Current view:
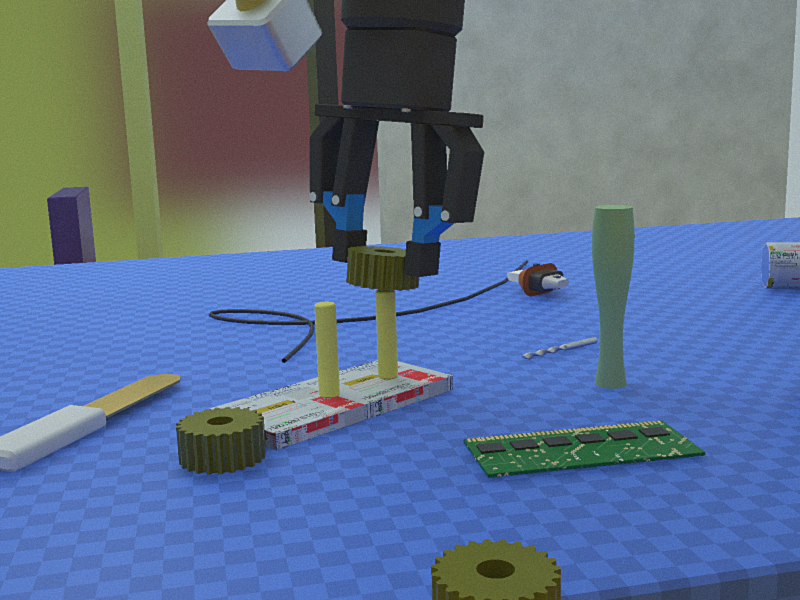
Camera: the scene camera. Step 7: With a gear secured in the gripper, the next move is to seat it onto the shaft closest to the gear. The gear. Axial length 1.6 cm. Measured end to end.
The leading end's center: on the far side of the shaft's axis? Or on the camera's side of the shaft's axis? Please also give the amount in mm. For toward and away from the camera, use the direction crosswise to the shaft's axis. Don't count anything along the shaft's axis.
Hard to tell from this view: probably between 6.0 mm to the camera's side and 4.0 mm to the far side. A closer look or another angle would help.
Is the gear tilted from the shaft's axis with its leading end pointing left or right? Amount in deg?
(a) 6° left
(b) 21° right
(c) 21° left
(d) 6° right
a
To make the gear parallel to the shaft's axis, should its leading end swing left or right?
right
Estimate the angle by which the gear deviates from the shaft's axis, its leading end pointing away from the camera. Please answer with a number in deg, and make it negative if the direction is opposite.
-1
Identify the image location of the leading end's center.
[382, 284]
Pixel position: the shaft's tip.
[385, 290]
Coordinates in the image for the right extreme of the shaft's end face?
[394, 290]
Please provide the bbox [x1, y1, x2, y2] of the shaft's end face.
[376, 288, 394, 292]
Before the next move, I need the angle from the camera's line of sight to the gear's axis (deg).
80°
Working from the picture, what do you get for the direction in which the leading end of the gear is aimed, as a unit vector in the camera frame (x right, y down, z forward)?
[-0.08, 0.98, 0.18]
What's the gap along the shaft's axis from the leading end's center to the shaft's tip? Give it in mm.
3.4 mm
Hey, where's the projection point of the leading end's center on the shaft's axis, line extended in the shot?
[385, 283]
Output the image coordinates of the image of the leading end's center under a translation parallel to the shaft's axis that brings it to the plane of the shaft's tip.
[382, 291]
